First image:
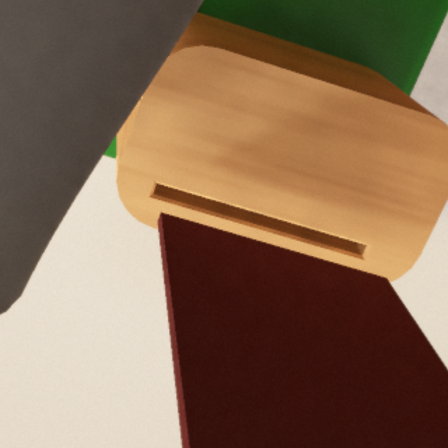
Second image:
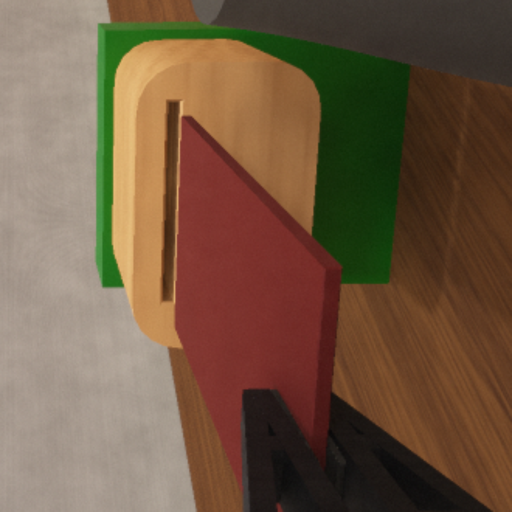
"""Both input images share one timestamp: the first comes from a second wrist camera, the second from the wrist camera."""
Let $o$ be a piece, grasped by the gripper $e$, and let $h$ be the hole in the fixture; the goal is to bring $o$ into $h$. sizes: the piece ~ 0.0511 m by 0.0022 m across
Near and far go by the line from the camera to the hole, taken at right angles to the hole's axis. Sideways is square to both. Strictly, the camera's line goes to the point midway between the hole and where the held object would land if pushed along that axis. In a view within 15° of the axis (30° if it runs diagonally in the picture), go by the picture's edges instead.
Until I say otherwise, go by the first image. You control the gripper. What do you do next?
It's lined up and straight, so push it straight in.
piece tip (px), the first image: (273, 249)
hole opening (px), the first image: (261, 221)
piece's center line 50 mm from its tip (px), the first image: (341, 412)
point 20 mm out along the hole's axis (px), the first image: (279, 264)
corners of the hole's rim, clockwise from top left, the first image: (156, 184), (367, 246), (363, 256), (152, 195)
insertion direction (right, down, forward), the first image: [-0.01, -0.30, 0.95]
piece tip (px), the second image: (182, 224)
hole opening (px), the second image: (171, 205)
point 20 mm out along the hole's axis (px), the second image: (188, 234)
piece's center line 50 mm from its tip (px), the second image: (240, 323)
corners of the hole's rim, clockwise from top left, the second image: (168, 102), (180, 102), (173, 302), (162, 302)
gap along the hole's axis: 13.5 mm
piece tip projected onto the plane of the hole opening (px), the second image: (171, 205)
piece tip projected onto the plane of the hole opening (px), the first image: (261, 221)
